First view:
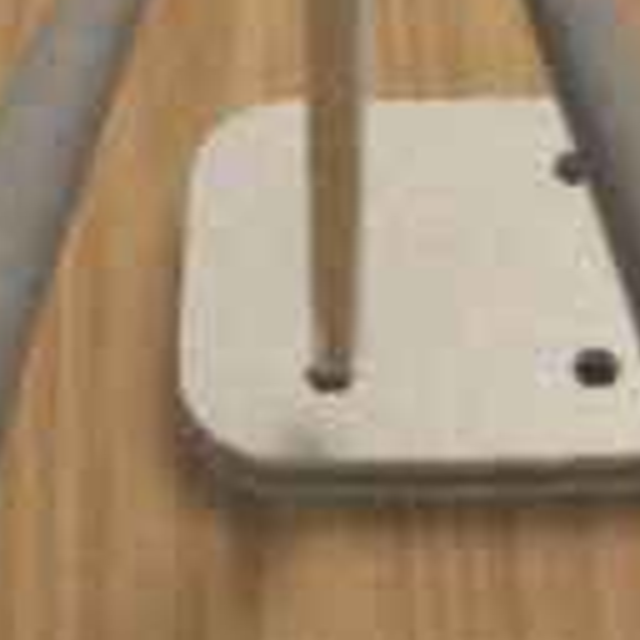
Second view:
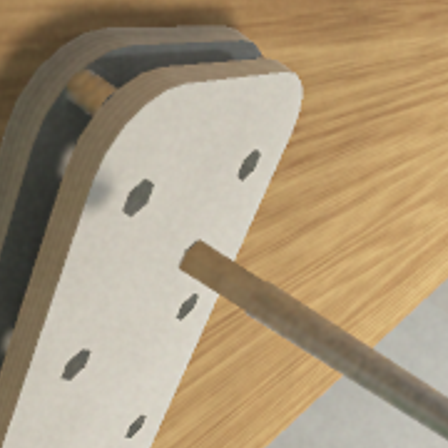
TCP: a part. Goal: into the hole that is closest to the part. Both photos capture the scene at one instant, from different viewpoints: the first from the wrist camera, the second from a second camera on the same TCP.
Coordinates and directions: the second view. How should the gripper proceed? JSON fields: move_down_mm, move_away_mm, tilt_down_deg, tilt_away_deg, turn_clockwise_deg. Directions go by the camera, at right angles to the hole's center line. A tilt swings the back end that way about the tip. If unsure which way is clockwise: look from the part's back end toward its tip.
{"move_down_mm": -2.9, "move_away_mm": 3.7, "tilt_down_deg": 0, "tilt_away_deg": 0, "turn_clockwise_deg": 0}
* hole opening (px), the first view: [330, 373]
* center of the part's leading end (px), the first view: [335, 360]
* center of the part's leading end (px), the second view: [190, 254]
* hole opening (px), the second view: [138, 197]
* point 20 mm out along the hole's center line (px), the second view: [271, 284]
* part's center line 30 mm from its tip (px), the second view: [381, 376]
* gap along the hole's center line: 10.3 mm
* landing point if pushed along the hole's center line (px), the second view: [116, 207]
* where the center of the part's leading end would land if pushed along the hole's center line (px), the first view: [335, 405]
